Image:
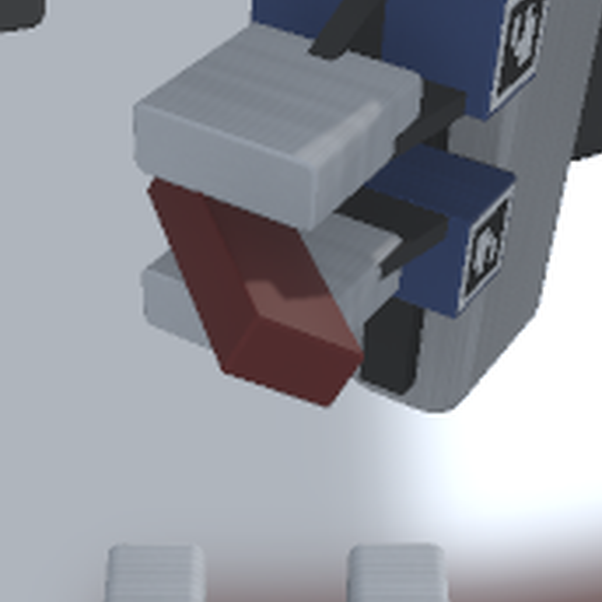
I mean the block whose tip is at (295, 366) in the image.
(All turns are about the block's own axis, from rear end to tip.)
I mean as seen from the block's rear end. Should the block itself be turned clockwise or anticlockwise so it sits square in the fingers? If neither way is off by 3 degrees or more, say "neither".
Clockwise
